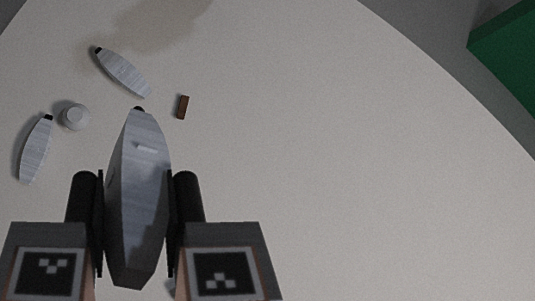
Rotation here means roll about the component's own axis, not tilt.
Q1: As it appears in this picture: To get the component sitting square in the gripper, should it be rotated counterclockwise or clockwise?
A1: Counterclockwise
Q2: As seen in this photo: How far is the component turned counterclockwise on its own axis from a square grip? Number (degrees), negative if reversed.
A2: -19
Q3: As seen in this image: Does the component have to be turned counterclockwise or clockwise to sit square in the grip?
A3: Counterclockwise
